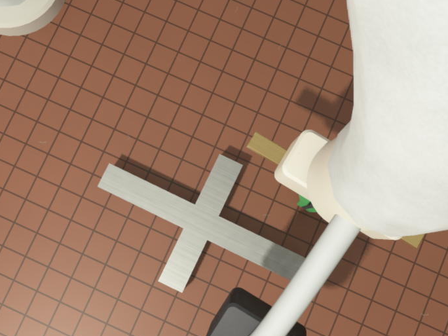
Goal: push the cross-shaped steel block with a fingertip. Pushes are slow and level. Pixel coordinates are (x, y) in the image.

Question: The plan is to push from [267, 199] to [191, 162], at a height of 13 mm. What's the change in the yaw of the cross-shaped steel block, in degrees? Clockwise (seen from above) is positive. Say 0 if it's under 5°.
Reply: -33
